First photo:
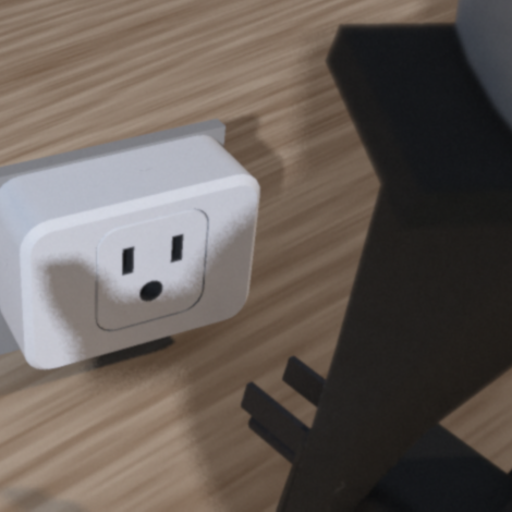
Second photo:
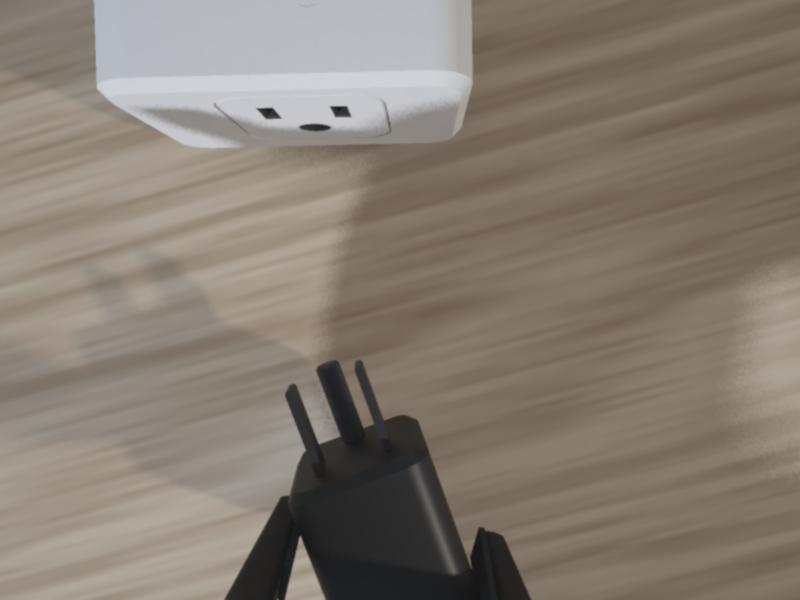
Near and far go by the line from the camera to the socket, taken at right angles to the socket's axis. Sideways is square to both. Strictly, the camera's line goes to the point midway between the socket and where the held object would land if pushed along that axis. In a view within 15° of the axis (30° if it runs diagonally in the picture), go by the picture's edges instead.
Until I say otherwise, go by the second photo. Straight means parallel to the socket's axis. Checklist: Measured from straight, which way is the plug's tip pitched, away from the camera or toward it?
The tip is pitched 3° toward the camera.
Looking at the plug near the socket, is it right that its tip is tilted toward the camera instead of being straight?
Yes
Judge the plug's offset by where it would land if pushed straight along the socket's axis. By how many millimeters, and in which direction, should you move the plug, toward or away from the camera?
1 mm away from the camera
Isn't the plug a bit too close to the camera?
Yes
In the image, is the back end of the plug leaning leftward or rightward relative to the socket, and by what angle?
Rightward, 19°
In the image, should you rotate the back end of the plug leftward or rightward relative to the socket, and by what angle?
Leftward, 19°
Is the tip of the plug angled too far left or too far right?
Too far left
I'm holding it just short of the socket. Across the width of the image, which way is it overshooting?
To the right.
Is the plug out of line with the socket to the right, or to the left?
right
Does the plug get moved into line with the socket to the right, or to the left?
left
